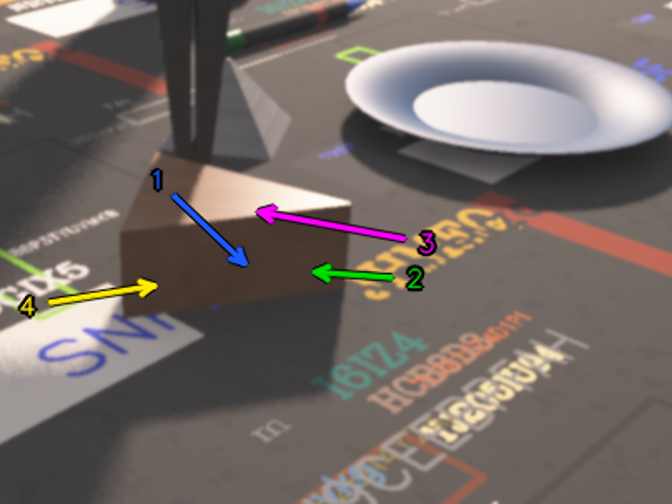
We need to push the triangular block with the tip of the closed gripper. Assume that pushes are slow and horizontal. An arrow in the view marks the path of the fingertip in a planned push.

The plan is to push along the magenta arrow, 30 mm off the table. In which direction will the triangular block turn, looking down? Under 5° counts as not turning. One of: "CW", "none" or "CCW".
CCW
